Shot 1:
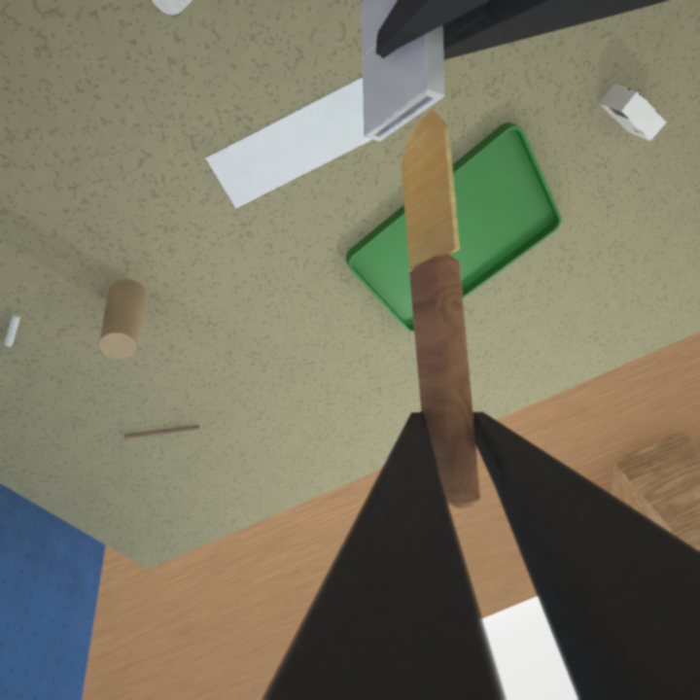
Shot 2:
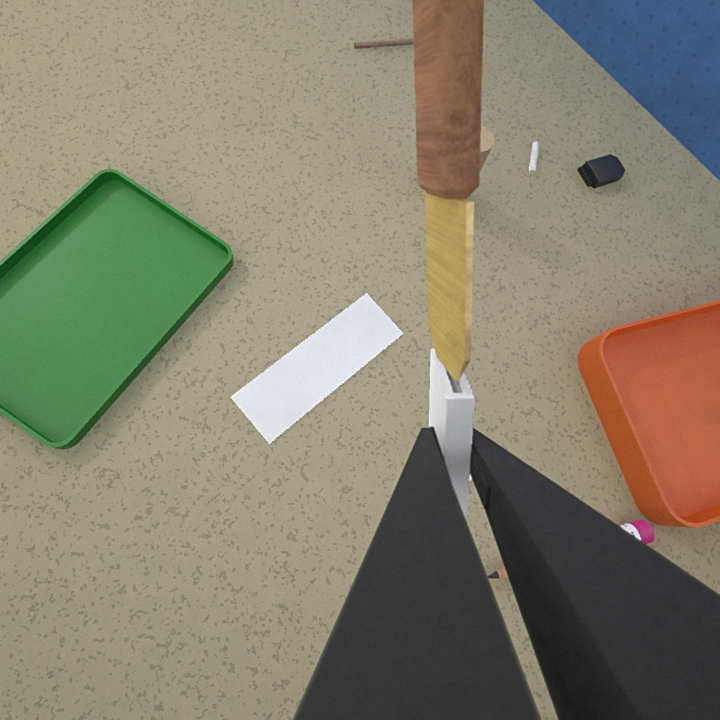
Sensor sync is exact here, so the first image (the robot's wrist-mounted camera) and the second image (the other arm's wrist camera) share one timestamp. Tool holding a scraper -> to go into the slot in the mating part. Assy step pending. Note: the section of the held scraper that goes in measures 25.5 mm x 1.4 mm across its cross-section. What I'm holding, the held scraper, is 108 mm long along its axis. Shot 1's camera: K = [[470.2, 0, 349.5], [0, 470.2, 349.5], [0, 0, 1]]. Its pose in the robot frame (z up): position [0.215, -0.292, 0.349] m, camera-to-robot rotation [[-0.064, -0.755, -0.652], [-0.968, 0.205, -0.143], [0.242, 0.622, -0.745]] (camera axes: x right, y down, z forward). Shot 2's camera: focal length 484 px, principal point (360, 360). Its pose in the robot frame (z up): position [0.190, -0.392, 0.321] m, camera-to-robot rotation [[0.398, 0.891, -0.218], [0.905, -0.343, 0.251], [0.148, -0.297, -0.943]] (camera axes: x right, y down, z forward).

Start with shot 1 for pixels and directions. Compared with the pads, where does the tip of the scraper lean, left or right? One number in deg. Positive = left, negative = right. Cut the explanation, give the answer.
3.6
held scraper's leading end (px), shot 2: (446, 368)
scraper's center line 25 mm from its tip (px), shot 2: (446, 267)
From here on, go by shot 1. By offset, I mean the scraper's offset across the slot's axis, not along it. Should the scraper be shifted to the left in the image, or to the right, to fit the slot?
It should be shifted to the left.
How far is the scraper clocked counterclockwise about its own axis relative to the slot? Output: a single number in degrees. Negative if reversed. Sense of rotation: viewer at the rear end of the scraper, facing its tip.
11.5
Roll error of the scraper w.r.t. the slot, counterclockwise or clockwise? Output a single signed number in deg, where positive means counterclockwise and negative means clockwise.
11.5
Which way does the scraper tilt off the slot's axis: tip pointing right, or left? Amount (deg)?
3.6 deg left
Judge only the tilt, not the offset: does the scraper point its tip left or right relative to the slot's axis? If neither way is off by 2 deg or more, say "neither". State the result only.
left
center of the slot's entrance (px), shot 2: (450, 369)
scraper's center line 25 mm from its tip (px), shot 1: (428, 207)
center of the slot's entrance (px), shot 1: (400, 118)
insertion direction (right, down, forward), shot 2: [0.04, 0.92, 0.39]
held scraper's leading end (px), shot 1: (420, 121)
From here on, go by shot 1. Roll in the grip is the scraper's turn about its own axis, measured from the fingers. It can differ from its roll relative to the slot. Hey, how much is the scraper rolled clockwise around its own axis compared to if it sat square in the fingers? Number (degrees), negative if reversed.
23.2
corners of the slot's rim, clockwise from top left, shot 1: (372, 136), (427, 96), (433, 98), (378, 137)
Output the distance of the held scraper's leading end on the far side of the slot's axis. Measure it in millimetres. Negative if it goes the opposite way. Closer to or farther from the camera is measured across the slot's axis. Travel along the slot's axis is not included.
-3.9
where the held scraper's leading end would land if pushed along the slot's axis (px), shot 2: (446, 380)
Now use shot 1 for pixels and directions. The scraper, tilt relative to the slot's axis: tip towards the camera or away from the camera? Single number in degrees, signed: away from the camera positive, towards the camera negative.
0.6
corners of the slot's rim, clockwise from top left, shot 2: (439, 350), (447, 350), (463, 392), (454, 392)
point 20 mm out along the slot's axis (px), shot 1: (402, 186)
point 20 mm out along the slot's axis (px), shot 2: (453, 293)
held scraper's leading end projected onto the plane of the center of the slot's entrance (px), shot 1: (420, 110)
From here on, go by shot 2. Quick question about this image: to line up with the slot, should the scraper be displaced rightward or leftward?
It should be displaced rightward.
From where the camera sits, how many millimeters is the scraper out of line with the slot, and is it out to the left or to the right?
0.8 mm, to the left
